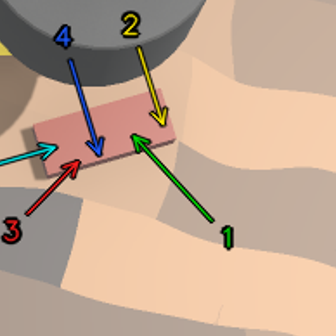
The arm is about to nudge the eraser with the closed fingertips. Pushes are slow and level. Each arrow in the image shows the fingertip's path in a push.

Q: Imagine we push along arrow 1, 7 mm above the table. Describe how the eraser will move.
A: It slides, and turns counterclockwise by about 10° (seen from above).
